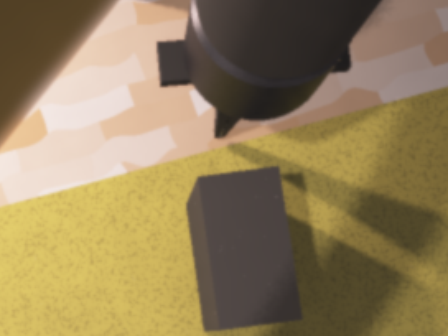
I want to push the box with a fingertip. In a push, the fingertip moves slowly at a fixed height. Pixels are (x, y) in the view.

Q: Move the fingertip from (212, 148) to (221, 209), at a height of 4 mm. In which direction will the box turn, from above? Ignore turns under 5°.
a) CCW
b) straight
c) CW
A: b
